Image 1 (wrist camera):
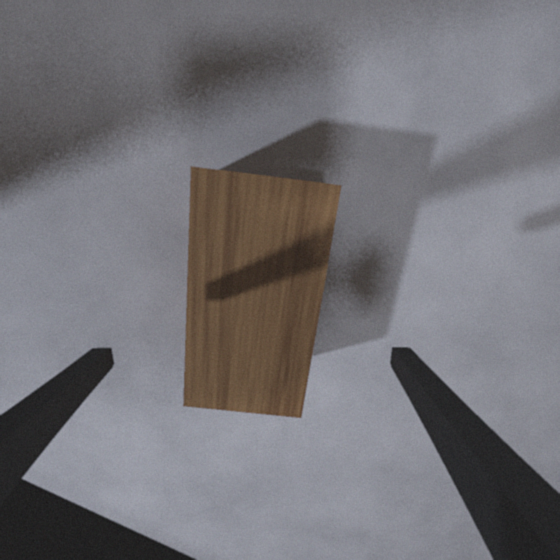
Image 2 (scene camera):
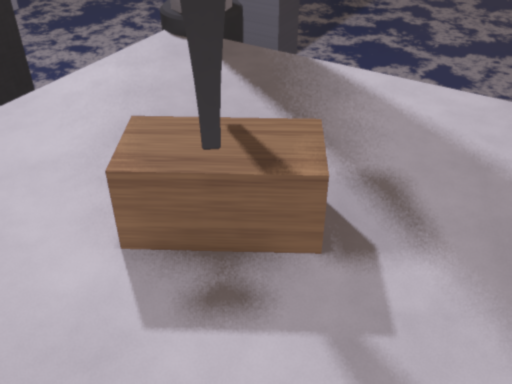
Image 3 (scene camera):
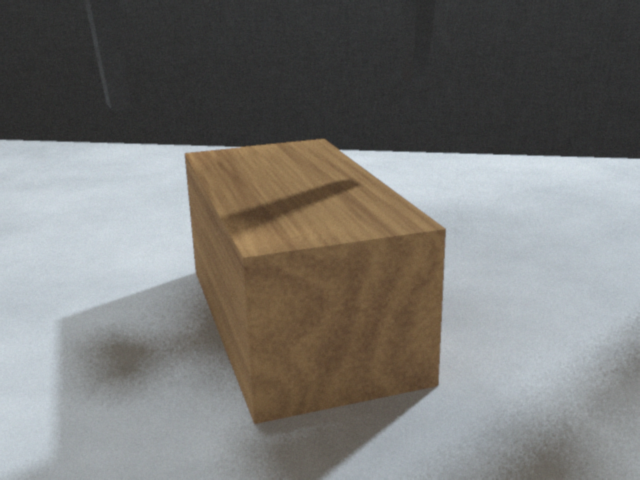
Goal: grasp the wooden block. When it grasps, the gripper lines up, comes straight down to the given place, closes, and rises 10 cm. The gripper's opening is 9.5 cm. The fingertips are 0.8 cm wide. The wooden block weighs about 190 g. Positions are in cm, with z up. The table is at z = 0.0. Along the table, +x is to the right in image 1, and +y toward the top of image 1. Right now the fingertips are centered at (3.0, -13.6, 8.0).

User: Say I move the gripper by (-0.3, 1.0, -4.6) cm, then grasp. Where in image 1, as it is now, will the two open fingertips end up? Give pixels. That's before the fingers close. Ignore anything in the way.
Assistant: (153, 284) and (354, 284)

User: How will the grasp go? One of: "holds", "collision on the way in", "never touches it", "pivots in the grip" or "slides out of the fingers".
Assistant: holds

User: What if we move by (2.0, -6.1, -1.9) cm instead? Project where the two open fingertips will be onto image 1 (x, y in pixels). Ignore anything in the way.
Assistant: (200, 450) and (407, 450)

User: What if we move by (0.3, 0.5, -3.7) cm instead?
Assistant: (160, 301) and (372, 301)
